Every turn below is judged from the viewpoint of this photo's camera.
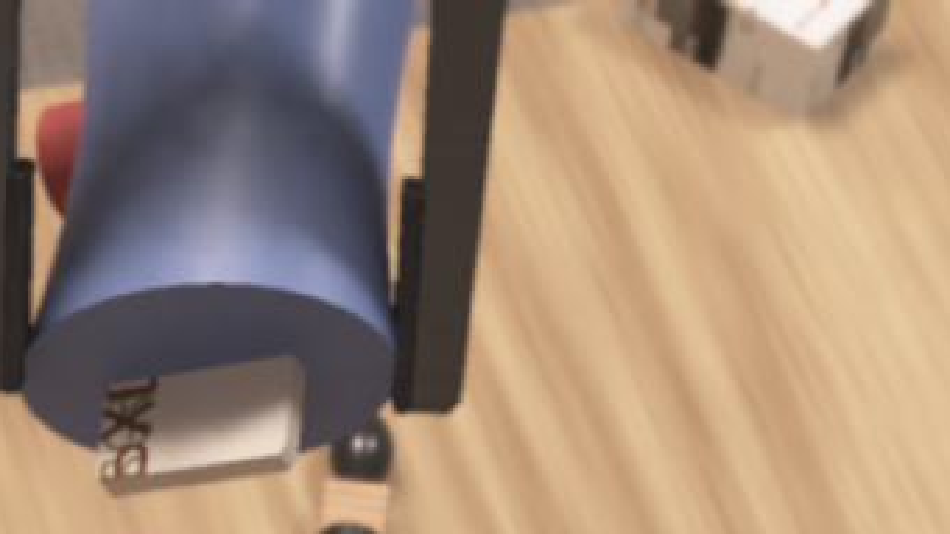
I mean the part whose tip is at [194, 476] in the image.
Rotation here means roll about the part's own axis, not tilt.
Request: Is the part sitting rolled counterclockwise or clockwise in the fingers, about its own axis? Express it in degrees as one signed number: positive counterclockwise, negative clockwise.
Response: 23

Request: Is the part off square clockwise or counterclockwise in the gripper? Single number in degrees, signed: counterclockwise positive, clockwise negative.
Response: 23
